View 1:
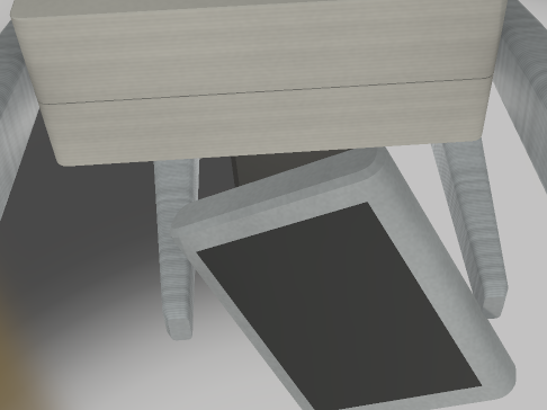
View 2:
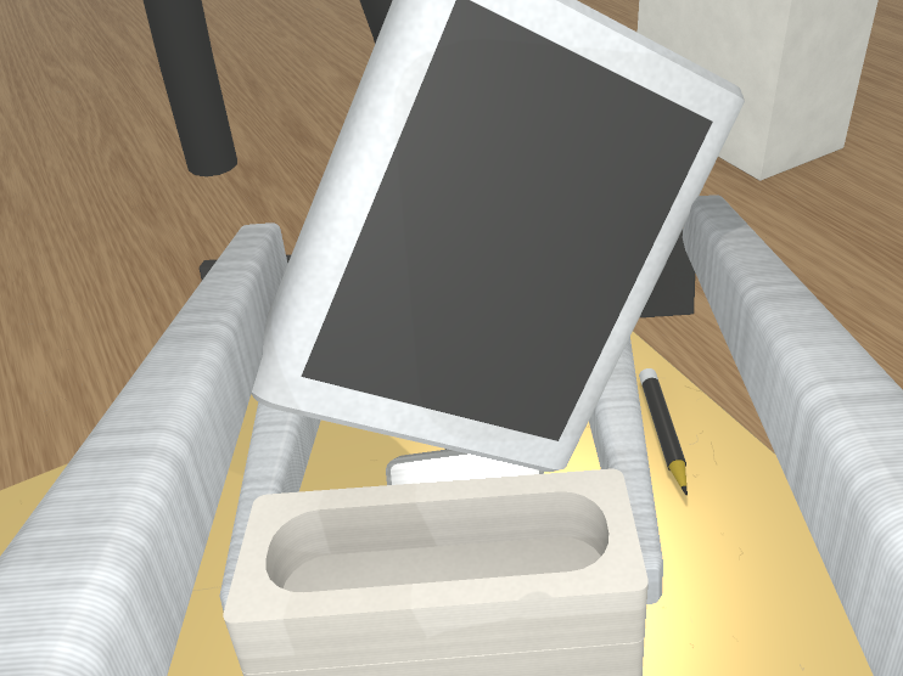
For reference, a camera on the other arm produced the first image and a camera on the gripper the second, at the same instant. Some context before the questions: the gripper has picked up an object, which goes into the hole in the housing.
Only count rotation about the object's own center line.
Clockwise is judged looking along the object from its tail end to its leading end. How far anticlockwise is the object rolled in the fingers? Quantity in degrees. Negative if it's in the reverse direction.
19

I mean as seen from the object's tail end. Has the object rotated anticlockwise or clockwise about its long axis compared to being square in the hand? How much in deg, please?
19 deg anticlockwise
